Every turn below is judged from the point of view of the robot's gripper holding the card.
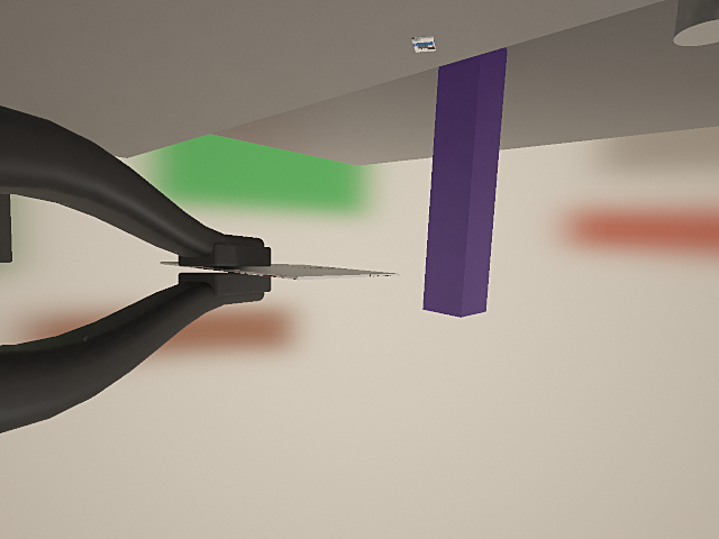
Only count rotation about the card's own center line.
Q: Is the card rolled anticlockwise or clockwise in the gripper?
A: Clockwise
